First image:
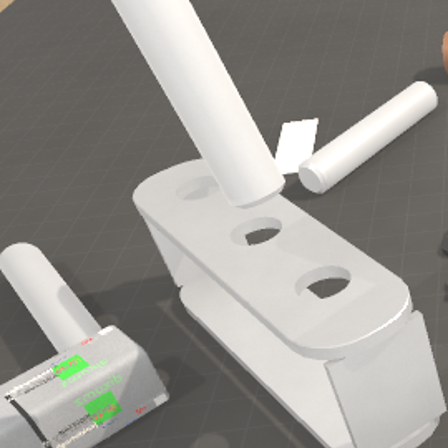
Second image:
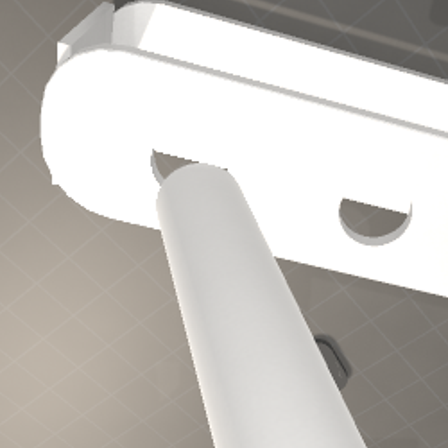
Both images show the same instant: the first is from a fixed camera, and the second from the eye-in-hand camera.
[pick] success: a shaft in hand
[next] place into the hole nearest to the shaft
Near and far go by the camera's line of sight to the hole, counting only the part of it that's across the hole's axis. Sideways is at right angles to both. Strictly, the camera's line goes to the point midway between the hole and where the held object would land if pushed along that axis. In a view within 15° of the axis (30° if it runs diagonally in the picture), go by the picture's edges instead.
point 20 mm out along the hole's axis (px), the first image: (305, 232)
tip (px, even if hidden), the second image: (199, 201)
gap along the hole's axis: 34 mm
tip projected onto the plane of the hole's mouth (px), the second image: (218, 142)
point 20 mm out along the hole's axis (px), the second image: (176, 200)

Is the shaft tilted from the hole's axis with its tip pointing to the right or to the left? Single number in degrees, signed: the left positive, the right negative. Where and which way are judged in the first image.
-9

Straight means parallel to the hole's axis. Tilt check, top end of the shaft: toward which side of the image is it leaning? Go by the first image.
Left
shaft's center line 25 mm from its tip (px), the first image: (219, 122)
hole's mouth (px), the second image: (189, 166)

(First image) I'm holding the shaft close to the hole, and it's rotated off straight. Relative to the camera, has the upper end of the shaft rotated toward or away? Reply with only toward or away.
away
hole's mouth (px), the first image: (322, 282)
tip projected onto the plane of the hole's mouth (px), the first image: (293, 285)
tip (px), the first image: (260, 197)
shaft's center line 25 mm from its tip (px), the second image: (219, 257)

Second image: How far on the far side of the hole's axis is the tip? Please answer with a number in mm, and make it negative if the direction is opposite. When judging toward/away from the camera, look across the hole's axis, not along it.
-9

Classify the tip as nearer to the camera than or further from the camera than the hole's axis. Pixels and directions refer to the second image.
nearer
